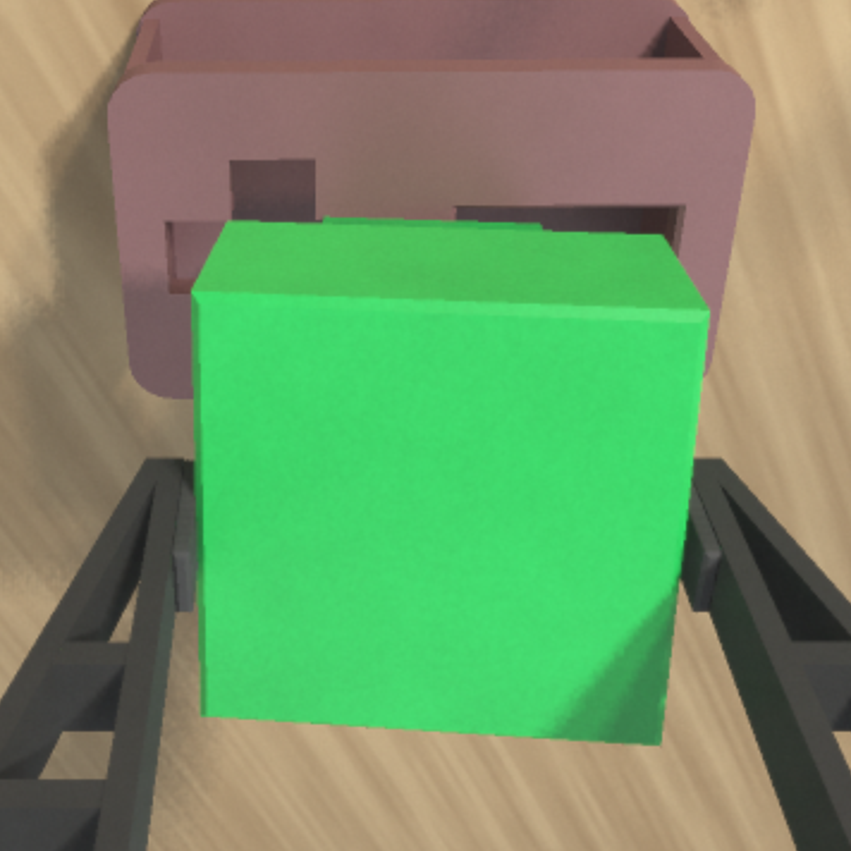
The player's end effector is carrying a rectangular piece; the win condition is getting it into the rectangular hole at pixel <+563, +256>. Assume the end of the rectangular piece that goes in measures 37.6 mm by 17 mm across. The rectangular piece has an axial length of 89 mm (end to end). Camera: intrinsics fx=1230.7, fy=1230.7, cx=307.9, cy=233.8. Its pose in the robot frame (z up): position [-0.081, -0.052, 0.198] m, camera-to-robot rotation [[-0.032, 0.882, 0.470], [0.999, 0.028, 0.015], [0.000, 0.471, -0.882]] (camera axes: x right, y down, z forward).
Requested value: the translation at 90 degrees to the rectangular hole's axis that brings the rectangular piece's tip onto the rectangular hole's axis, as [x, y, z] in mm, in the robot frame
[-1.0, 24.2, 0.0]

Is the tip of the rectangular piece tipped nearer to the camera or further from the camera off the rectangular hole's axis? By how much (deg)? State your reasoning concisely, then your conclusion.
Tip at (429, 266)
50 mm back along its center line: (432, 382)
If it were straight, that would be at (460, 441)
The difference has a component of 59.3 px nearer to the camera
At about 5.85 px/mm, that's 59.3 / 5.85 = 10.1 mm
Its tail end leans asin(10.1 / 50) = 12° that way, so its tip points further from the camera
Final answer: 12° further

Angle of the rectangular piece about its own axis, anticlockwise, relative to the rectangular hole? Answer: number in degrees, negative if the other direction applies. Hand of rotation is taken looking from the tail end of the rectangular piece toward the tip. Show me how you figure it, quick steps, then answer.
Across its tip, its midline runs from (323, 262) to (537, 270)
Matched to the rectangular hole, that would run from (323, 263) to (537, 269)
So it's rolled about 0°
Final answer: 0

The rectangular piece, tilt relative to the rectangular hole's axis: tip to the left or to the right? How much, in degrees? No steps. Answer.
2° right

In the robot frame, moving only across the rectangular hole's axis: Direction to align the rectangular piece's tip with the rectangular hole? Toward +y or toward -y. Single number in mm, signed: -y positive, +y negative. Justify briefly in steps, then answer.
Move to the right ≈ 23.2 mm, along [-0.33, 0.94, 0.00]
Move further from the camera ≈ 7.0 mm, along [0.94, 0.33, 0.00]
y: 23.2 × 0.94 + 7.0 × 0.33 = 24.1 mm
Final answer: -24.1

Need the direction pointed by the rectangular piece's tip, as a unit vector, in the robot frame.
[0.18, 0.09, -0.98]

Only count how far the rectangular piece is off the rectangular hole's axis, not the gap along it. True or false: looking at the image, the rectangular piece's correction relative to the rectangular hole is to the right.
True

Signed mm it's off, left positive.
23.2 mm

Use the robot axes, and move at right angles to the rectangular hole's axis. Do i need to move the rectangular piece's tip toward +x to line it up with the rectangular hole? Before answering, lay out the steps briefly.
Move to the right ≈ 23.2 mm, along [-0.33, 0.94, 0.00]
Move further from the camera ≈ 7.0 mm, along [0.94, 0.33, 0.00]
x: 23.2 × -0.33 + 7.0 × 0.94 = -1.1 mm
Final answer: No

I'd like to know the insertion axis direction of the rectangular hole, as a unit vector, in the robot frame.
[0.00, 0.00, -1.00]

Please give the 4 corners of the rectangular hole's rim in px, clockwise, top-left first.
(456, 210), (680, 209), (666, 299), (451, 301)

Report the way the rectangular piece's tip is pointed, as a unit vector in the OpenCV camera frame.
[0.09, -0.30, 0.95]

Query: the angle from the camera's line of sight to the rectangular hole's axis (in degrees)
31

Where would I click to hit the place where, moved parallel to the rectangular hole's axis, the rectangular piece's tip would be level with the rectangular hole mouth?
(428, 257)

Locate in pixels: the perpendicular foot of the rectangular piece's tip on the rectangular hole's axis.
(567, 265)
